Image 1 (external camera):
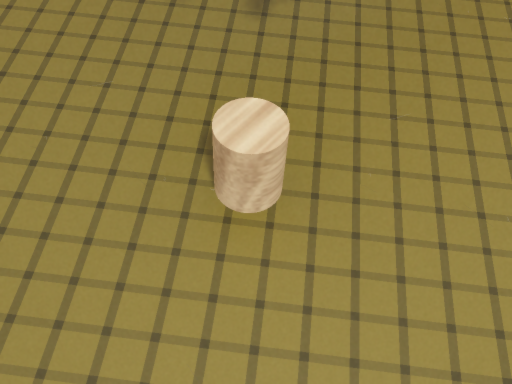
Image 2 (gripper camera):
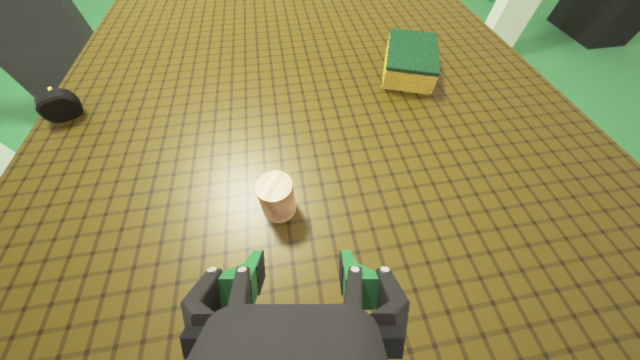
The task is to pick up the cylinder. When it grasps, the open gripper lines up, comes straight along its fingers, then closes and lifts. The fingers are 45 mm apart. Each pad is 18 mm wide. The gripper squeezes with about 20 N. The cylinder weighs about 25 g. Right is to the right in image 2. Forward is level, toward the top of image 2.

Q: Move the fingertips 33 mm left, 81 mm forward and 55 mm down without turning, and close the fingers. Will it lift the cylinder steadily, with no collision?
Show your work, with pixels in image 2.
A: Open fingertips: (250, 194) and (297, 194)
Their height above the table: 31 mm
Way in: clear.
The fingers overlap it by 20 mm from their tips.
Width at the pads: 33 mm
Once gripped, the pads press on it head-on.
Weight: about 25 g
Center of mass: (277, 197)
The pads can hold that.
Answer: Yes.

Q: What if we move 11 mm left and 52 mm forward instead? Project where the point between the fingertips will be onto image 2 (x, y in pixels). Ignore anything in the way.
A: (289, 189)

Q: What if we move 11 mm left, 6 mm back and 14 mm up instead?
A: (279, 266)

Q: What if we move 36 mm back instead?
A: (299, 333)

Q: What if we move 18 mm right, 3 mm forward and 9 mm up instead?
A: (332, 253)

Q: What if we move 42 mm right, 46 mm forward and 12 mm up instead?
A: (366, 188)

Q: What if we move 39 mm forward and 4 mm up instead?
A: (304, 202)

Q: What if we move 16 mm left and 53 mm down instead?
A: (285, 283)

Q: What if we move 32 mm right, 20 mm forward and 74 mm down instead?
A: (343, 265)
